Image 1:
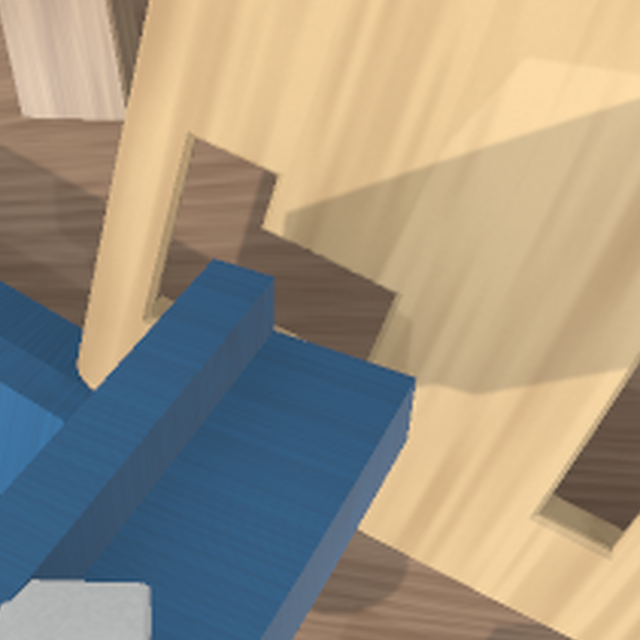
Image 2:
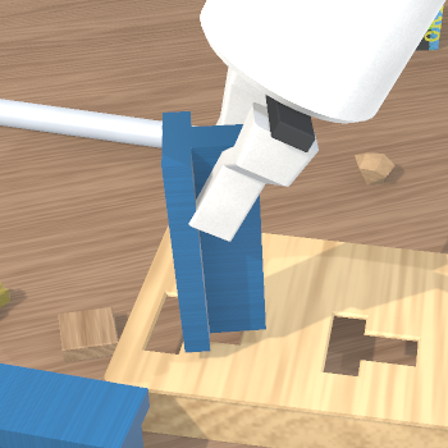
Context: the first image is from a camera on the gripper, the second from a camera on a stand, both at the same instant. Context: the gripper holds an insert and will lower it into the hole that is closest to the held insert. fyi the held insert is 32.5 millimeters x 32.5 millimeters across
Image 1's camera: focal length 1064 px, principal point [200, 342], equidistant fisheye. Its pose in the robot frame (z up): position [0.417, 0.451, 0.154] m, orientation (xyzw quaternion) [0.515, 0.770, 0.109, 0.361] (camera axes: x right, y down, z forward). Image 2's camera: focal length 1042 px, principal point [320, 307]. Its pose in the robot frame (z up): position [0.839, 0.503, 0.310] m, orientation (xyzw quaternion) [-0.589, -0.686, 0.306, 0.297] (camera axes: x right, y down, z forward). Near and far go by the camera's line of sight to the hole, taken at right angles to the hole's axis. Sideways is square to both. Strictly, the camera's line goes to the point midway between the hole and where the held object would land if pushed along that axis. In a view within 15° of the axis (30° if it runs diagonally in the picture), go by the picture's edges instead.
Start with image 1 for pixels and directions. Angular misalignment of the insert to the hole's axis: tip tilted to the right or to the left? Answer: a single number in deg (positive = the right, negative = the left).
0.9

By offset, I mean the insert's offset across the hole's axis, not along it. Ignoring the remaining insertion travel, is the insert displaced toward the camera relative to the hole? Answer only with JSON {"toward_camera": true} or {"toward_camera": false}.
{"toward_camera": false}

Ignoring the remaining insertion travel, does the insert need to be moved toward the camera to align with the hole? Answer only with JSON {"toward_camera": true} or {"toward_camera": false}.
{"toward_camera": true}

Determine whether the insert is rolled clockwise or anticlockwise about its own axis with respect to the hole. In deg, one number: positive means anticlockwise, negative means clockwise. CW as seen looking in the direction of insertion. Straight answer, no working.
13.1

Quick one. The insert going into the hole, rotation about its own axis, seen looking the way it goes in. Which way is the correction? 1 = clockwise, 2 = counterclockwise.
1

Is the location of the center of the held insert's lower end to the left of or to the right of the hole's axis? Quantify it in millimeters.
Right, 13.0 mm

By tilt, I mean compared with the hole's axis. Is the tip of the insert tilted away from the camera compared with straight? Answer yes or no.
no

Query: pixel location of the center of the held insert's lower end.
[311, 375]

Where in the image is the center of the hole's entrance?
[270, 285]

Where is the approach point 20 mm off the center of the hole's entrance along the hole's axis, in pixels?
[214, 356]

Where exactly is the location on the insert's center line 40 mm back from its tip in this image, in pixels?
[177, 564]

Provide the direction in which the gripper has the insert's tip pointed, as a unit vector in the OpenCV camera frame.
[0.49, -0.58, 0.65]

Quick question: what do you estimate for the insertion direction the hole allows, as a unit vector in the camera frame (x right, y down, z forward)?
[0.44, -0.54, 0.72]

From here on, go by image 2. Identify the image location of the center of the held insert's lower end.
[225, 321]

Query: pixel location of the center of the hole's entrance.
[199, 325]

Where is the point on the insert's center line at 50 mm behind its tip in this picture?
[216, 225]

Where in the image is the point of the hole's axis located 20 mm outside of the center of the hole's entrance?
[197, 287]

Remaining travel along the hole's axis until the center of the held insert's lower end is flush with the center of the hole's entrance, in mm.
8.5 mm

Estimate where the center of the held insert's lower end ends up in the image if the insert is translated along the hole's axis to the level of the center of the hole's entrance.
[225, 336]

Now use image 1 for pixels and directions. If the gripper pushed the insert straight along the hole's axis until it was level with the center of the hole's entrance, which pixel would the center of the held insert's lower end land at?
[331, 344]

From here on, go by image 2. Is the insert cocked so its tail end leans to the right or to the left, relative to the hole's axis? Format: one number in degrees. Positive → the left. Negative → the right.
2.9

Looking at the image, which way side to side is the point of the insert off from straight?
Right

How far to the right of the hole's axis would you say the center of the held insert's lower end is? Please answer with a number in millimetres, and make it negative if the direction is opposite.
10.7

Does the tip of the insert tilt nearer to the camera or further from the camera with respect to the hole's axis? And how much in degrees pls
Further, 4.1°

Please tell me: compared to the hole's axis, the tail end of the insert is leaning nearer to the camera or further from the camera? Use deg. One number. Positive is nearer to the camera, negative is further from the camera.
4.1
